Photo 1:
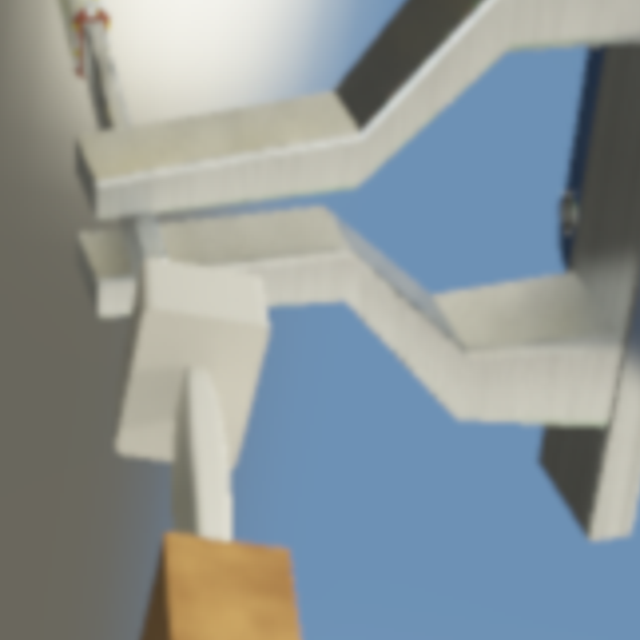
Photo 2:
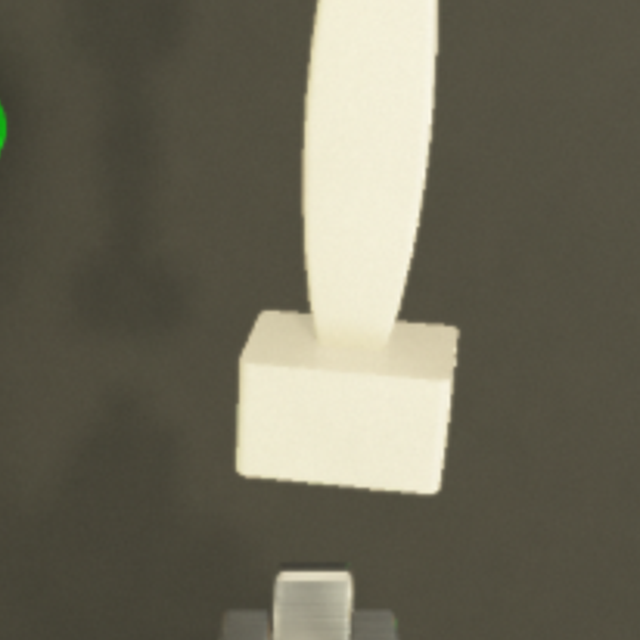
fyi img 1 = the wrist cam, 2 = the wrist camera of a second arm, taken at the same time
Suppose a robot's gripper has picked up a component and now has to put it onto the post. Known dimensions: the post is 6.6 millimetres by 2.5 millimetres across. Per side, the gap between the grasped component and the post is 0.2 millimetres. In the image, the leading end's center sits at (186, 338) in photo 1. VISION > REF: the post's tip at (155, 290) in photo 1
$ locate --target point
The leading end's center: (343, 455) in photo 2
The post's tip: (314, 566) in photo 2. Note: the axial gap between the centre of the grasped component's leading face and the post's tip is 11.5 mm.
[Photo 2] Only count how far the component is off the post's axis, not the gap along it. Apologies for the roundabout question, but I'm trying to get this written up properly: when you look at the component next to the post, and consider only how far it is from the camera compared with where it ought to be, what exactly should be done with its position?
Move it farther from the camera
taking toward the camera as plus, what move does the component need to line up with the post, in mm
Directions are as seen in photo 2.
-1 mm
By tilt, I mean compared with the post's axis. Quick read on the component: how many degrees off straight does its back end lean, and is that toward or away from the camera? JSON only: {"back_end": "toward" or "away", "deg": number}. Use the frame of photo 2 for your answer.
{"back_end": "away", "deg": 6}
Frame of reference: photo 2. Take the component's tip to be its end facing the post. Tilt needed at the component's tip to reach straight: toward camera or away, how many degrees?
Away, 6°
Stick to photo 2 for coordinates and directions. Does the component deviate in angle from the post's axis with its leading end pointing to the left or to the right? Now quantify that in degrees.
1° left
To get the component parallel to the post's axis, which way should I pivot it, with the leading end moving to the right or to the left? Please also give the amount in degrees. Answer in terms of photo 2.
1° right
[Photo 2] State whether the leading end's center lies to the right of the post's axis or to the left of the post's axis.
right
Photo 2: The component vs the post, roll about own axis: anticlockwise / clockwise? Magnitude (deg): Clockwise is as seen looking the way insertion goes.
10° clockwise
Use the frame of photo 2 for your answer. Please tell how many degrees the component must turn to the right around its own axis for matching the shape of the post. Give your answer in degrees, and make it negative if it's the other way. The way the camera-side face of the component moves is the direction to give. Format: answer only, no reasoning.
10
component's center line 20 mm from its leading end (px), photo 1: (196, 459)
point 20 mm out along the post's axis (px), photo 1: (185, 405)
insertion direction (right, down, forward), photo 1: [-0.14, -0.70, 0.70]
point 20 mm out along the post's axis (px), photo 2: (325, 348)
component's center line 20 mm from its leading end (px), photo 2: (362, 199)
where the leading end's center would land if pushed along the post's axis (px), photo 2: (336, 576)
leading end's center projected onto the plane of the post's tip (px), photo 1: (169, 274)
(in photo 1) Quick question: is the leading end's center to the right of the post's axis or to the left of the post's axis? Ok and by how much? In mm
2 mm right
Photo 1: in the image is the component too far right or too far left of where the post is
too far right
